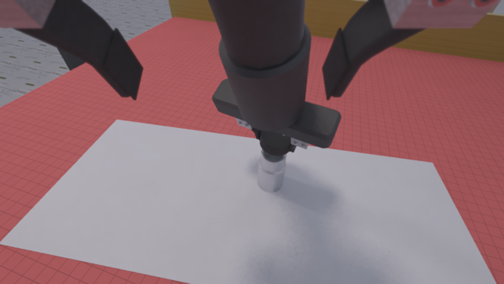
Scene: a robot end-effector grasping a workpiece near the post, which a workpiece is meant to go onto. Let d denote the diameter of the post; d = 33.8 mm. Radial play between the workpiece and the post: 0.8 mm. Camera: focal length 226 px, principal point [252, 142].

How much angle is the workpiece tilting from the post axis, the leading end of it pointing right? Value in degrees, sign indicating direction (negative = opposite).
-3

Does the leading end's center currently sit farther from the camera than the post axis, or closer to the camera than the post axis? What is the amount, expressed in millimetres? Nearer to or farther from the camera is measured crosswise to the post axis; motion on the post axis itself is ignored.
0 mm

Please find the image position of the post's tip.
[273, 152]

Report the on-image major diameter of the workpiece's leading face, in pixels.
32

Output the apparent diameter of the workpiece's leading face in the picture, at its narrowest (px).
22

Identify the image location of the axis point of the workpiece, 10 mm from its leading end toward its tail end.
[276, 138]

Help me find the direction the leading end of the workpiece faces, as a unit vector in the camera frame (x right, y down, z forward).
[-0.08, 0.71, 0.70]

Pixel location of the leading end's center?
[275, 143]

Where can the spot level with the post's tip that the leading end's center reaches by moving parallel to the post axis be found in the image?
[274, 152]

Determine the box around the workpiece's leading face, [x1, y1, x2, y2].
[259, 132, 291, 155]
